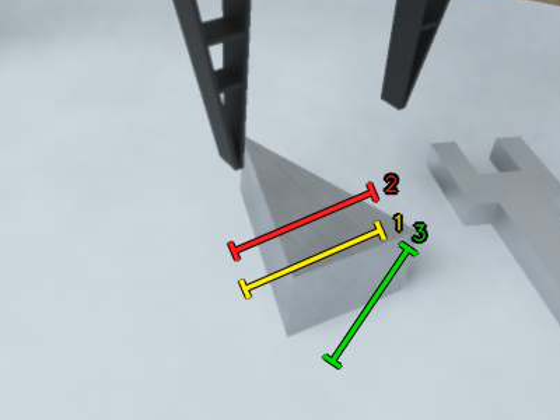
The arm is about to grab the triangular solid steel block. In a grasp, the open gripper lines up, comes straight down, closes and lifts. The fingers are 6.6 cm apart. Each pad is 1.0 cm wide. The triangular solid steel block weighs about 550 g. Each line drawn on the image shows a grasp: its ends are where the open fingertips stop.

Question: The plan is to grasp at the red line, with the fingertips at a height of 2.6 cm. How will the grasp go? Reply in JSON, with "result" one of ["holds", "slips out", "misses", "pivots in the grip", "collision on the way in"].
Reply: {"result": "holds"}
